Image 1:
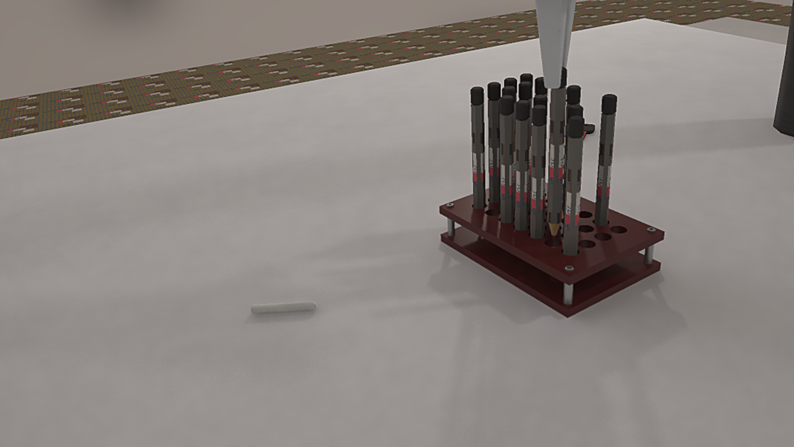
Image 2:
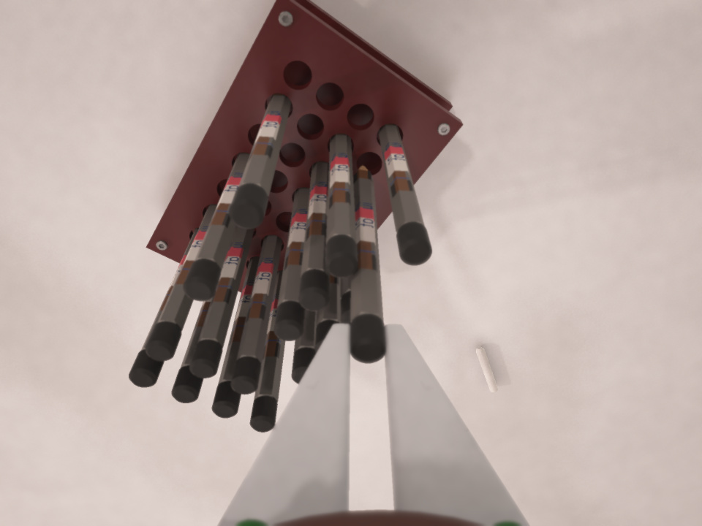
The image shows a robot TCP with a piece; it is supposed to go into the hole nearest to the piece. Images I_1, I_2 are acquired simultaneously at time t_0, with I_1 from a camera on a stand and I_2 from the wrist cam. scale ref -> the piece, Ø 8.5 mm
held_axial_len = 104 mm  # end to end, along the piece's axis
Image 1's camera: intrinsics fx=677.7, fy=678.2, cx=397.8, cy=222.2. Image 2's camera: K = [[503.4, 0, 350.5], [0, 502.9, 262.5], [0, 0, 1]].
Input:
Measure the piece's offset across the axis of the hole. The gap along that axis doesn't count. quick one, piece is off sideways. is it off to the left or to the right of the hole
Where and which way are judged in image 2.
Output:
to the left
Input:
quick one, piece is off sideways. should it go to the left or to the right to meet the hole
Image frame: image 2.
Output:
to the right
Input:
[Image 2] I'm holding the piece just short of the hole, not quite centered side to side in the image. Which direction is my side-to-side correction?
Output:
Rightward.
